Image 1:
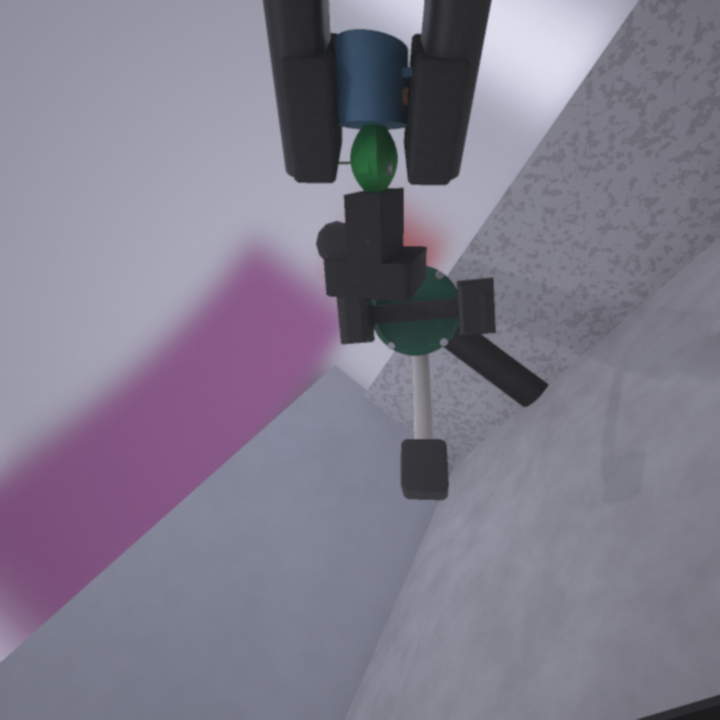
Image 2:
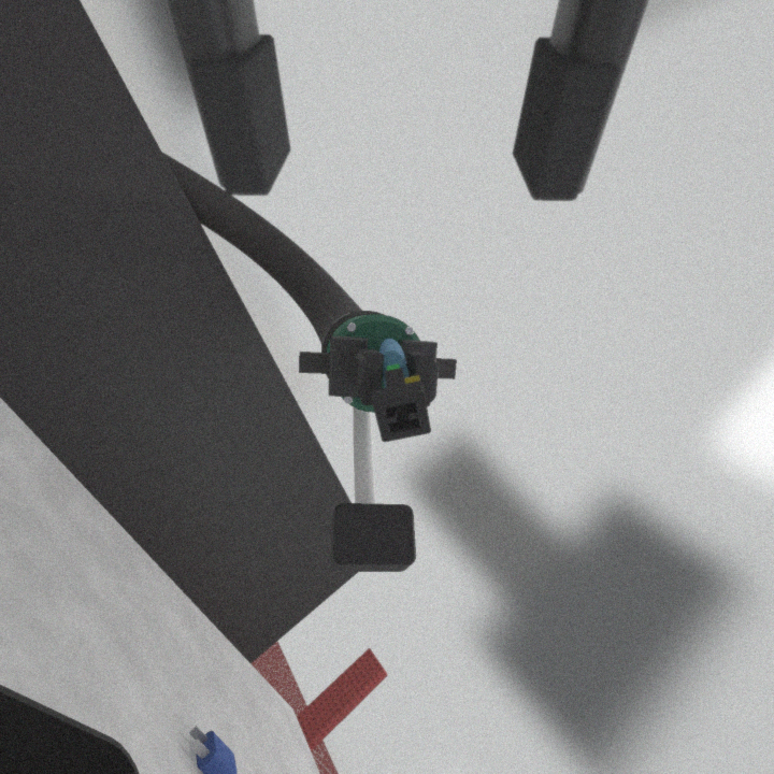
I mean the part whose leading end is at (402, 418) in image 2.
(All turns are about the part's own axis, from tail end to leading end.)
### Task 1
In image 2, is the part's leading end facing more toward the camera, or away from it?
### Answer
Toward

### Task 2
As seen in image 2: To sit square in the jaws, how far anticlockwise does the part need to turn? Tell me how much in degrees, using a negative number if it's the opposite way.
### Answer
-18

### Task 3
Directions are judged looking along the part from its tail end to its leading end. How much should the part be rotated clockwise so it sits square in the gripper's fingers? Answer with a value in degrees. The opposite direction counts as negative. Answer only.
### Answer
-18

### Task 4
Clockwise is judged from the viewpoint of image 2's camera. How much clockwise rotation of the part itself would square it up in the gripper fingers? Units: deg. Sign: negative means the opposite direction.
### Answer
18

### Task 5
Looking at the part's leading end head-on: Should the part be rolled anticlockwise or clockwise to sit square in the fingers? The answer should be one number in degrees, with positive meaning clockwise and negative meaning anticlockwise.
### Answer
18
